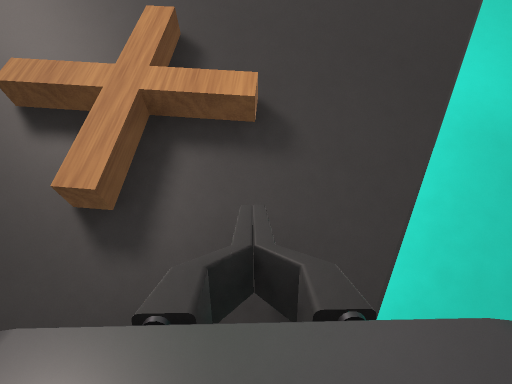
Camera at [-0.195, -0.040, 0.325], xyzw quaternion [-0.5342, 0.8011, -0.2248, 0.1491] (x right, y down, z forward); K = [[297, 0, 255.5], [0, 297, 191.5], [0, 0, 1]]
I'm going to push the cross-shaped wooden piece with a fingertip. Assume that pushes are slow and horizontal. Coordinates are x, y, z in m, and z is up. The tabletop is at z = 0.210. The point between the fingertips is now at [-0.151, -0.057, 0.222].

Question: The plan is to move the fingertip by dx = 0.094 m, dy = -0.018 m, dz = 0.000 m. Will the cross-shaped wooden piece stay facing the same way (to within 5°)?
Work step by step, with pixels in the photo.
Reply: The push goes from [253, 226] to [218, 69].
In the photo, it goes mostly up.
The center of mass is at [132, 89]. Projected to the push's height, it's at [130, 84].
The push's line passes right of the center of mass.
Pushing up, right of the center of mass, turns it counterclockwise.
Answer: No.
